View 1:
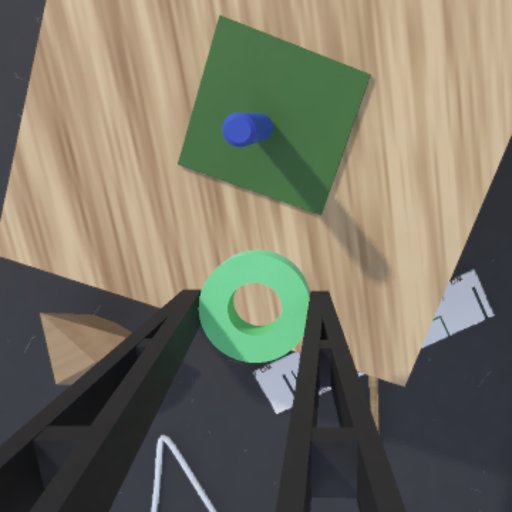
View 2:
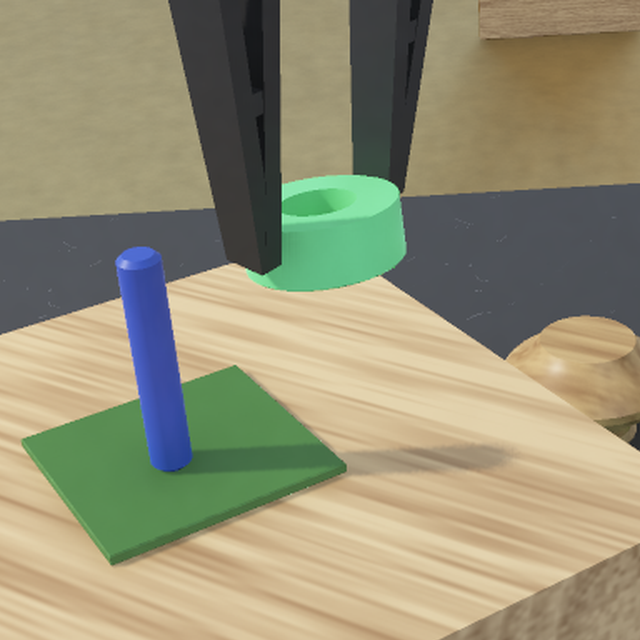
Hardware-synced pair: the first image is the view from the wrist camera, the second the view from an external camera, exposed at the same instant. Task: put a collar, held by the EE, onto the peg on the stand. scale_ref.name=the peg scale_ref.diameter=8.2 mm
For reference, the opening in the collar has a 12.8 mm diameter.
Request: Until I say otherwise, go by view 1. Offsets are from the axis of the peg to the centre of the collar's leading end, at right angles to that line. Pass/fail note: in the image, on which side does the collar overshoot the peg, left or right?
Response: Right

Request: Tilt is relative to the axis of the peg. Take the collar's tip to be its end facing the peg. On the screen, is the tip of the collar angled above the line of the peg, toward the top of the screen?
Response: No

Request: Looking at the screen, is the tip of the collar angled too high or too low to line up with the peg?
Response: Too low

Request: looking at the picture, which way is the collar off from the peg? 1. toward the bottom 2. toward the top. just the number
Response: 1

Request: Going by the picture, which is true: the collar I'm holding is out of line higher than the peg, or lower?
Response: lower

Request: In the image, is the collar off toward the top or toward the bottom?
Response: Bottom
